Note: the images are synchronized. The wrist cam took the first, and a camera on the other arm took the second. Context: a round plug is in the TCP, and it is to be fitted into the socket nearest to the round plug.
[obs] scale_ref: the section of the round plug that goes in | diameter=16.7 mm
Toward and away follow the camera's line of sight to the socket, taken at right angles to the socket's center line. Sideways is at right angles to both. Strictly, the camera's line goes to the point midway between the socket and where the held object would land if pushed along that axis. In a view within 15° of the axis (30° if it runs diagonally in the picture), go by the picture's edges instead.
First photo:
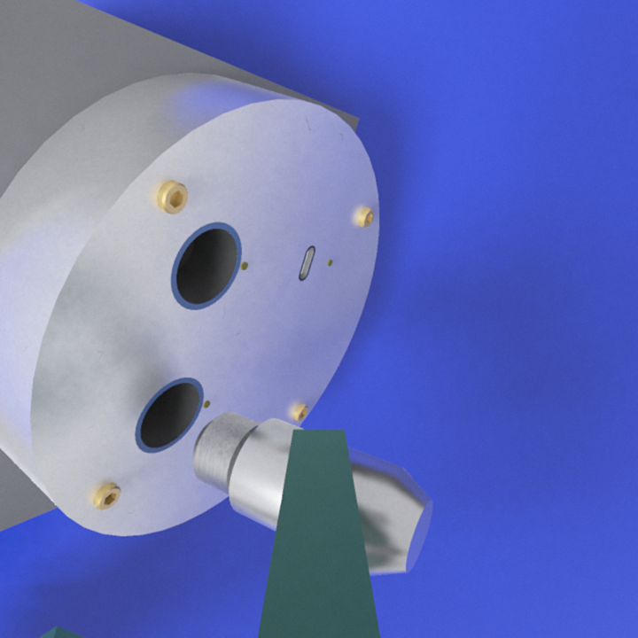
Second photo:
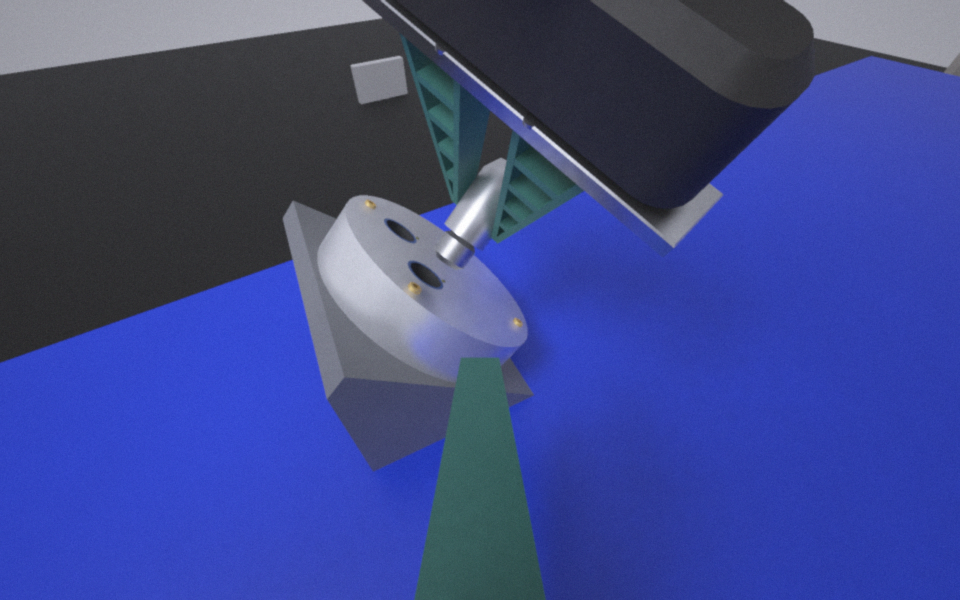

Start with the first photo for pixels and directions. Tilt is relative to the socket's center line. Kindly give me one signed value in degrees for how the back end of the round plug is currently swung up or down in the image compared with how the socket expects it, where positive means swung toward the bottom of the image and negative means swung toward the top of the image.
-11°
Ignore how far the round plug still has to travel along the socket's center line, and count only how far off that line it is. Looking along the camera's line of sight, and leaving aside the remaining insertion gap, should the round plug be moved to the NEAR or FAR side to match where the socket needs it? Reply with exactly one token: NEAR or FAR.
NEAR
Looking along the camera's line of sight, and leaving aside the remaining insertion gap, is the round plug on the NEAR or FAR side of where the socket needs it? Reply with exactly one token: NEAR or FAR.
FAR
